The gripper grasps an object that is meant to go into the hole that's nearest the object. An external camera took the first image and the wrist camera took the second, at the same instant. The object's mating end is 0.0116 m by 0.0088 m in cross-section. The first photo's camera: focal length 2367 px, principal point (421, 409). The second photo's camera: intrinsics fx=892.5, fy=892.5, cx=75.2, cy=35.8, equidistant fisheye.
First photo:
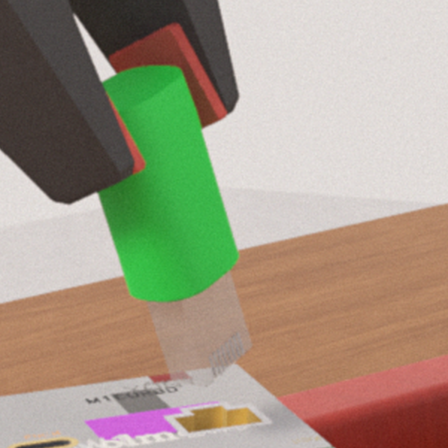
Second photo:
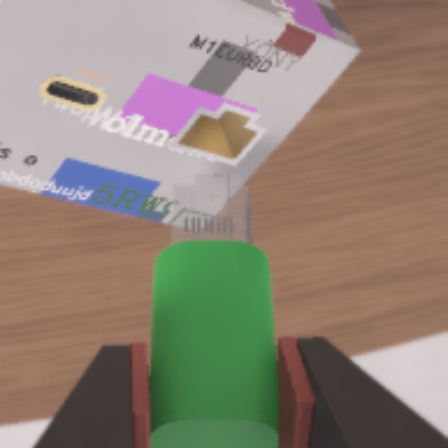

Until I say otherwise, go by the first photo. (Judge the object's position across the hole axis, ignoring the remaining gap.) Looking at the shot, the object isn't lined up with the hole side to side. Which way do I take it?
Right

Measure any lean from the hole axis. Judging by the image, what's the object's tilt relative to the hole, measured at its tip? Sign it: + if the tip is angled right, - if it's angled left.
15°

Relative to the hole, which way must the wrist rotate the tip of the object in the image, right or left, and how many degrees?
Left, 15 degrees

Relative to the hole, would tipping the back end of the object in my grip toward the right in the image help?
Yes

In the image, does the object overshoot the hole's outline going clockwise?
No.

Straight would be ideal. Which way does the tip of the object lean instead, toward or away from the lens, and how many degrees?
Away from the lens, 7°

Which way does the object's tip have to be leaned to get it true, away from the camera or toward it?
Toward

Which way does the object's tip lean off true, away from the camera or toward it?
Away

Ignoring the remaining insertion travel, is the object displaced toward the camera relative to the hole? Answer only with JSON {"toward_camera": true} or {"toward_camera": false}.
{"toward_camera": true}

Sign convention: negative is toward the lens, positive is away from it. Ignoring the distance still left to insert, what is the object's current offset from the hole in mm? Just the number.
-4.8
